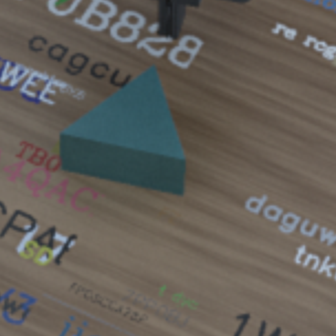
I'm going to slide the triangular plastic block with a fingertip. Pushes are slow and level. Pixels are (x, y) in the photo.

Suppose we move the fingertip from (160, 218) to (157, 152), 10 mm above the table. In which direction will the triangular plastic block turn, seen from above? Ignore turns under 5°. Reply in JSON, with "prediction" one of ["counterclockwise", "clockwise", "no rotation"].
{"prediction": "counterclockwise"}
